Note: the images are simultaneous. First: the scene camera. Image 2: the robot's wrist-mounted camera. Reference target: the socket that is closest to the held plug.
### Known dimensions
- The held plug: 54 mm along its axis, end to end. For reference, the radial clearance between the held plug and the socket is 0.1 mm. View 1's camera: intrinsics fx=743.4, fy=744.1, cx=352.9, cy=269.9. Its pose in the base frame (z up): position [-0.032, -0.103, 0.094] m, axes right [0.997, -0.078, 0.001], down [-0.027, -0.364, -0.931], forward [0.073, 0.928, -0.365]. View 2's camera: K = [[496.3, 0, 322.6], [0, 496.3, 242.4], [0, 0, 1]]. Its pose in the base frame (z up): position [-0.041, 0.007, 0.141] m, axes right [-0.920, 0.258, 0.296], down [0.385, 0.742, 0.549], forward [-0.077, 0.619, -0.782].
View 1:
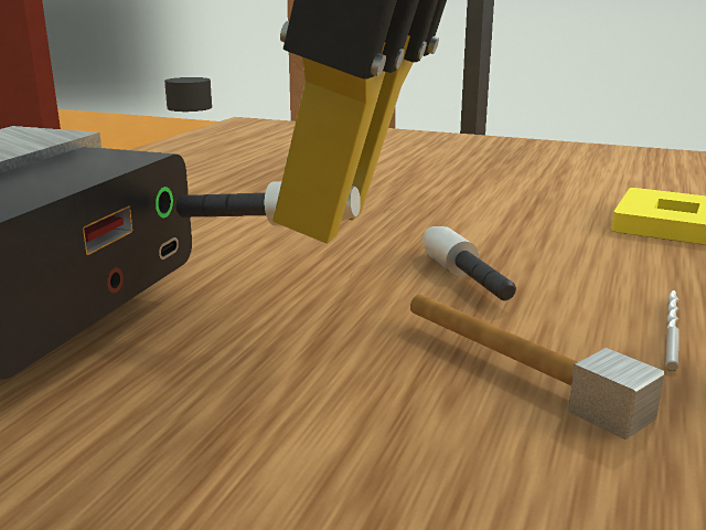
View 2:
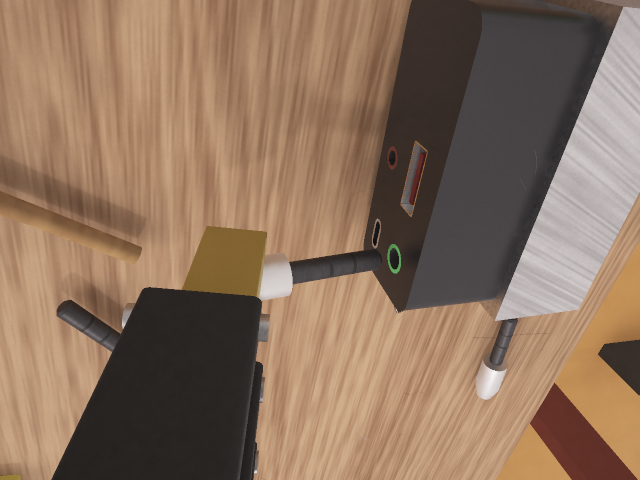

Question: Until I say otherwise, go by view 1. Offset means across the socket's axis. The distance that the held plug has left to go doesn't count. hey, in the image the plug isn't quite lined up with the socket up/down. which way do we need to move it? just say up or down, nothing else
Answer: up
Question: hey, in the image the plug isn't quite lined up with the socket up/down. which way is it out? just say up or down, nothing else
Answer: down
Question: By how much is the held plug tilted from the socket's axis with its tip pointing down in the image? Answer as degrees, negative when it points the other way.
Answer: 6.4
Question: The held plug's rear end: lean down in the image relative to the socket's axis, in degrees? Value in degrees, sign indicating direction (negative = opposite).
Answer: -6.4
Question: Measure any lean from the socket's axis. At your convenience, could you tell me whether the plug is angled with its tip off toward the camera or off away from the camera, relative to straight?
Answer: Away
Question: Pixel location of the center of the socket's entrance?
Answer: (164, 202)
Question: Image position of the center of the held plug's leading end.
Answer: (179, 206)
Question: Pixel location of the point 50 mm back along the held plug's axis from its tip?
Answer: (342, 202)
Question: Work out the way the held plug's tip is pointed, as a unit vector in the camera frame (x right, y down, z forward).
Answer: [-0.94, -0.01, 0.34]
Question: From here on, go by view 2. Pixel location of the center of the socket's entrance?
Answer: (394, 258)
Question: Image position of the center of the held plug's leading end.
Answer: (378, 258)
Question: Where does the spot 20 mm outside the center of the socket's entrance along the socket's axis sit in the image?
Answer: (331, 264)
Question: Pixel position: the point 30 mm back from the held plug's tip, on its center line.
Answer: (284, 274)
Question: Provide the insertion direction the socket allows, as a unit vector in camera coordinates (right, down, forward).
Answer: [0.95, -0.07, 0.31]
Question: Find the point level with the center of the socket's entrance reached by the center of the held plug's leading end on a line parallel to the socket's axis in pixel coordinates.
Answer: (393, 257)
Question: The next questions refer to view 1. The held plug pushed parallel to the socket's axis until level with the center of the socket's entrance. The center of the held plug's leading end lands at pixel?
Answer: (164, 204)
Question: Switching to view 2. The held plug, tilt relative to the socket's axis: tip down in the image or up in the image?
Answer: Up
